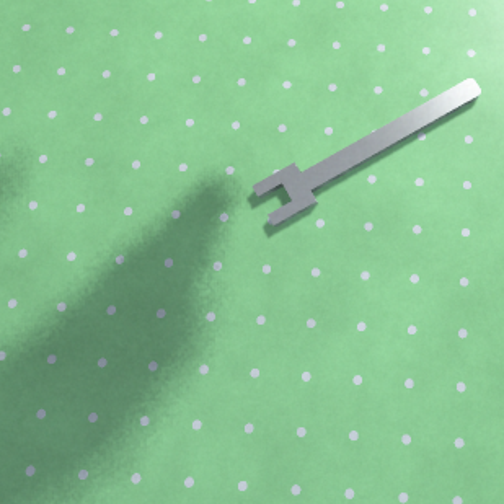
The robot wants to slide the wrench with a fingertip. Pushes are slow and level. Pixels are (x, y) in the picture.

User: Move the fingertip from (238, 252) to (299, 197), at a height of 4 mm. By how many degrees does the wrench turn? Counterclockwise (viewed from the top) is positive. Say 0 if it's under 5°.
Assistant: 0
